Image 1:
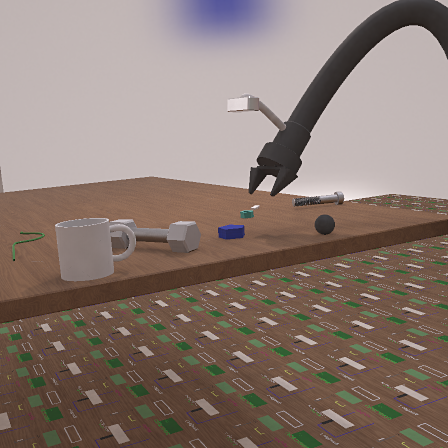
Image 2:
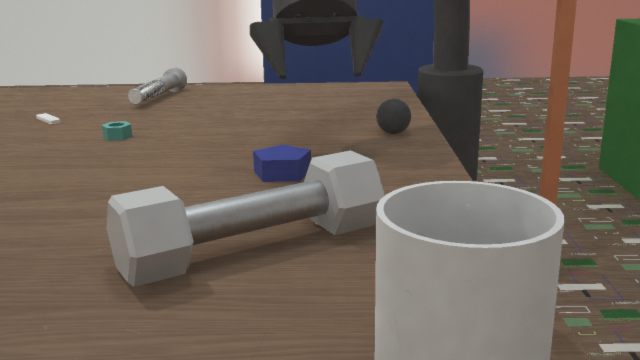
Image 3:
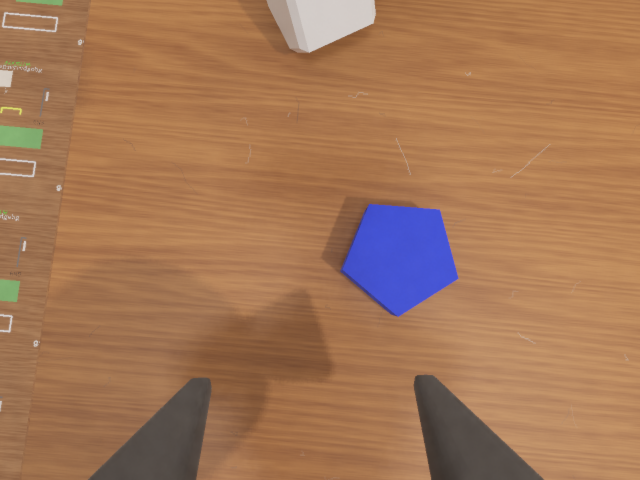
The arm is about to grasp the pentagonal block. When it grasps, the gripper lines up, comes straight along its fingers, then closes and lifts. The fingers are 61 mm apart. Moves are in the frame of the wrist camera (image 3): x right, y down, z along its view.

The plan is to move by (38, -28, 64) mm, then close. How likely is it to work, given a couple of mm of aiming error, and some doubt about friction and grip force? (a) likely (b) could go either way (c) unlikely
b
